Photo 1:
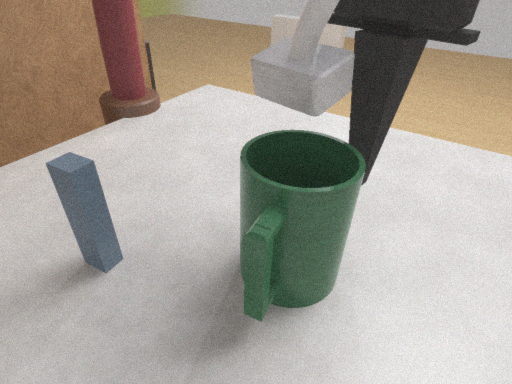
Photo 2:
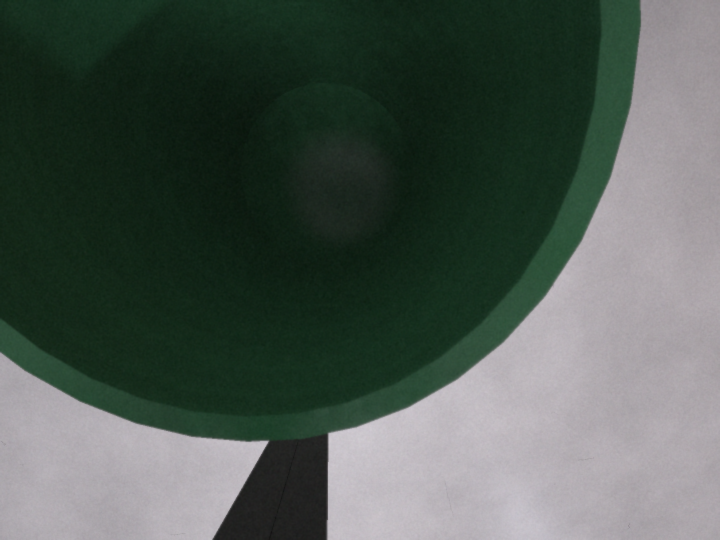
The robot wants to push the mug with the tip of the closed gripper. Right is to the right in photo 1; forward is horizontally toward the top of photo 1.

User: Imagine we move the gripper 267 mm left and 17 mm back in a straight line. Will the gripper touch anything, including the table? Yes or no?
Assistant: Yes
